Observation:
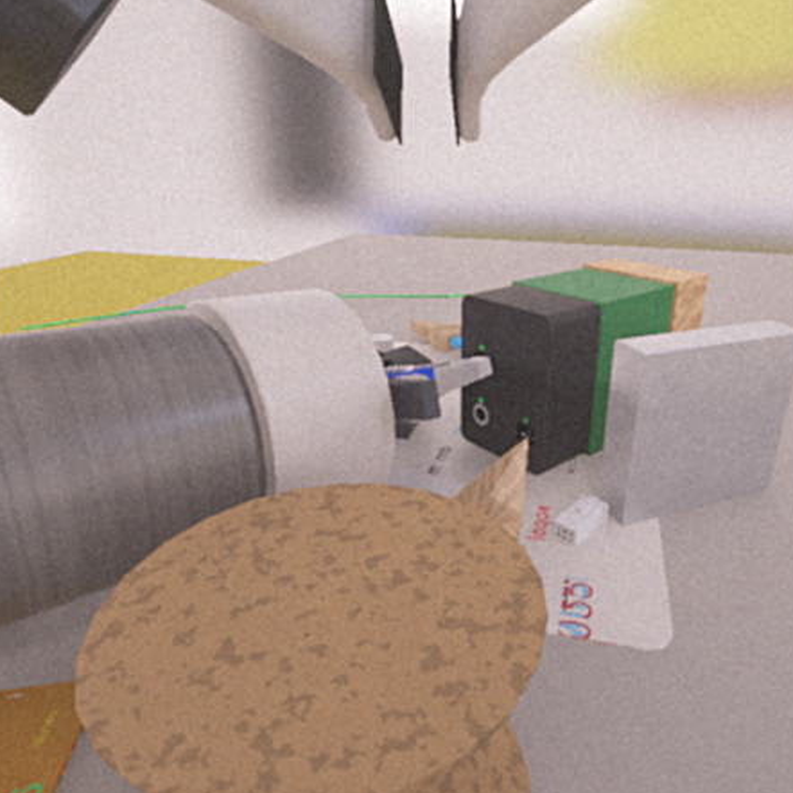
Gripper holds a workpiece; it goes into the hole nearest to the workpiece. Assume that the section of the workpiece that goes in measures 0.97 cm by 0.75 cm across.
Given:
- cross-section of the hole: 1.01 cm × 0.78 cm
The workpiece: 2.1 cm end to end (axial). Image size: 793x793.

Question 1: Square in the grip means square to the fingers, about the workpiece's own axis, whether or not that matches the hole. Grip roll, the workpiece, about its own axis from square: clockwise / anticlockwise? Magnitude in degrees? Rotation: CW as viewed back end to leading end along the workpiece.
Can't tell exactly from this view: somewhere between 6° clockwise and 23° anticlockwise. I'd look again from closer, or from another side.

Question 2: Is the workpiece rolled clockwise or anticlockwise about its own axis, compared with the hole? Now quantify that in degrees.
Hard to tell from this view: probably between 11° anticlockwise and 39° anticlockwise. I'd look again from closer, or from another side.

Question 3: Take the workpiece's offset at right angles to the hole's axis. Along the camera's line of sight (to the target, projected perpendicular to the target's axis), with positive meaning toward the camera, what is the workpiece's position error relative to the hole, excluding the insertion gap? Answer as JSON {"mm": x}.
{"mm": 2.8}

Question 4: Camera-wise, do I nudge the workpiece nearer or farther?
farther

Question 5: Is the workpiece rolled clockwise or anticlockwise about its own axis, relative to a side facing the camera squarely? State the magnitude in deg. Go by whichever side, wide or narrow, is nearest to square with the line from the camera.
Can't tell exactly from this view: somewhere between 25° clockwise and 3° anticlockwise. I'd look again from closer, or from another side.

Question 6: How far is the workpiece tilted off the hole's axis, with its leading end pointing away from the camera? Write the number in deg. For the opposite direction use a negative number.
2

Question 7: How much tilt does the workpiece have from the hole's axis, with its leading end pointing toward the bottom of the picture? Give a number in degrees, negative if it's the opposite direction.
-3

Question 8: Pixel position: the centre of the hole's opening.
(482, 362)

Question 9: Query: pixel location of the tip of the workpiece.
(482, 365)

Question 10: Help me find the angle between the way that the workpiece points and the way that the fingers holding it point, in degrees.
6°

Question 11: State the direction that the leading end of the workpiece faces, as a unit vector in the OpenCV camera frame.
[0.69, -0.29, 0.66]

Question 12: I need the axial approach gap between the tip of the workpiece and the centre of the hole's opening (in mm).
2.5 mm

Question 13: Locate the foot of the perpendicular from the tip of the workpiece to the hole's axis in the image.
(477, 363)

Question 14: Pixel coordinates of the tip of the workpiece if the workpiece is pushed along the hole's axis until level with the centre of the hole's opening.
(487, 364)
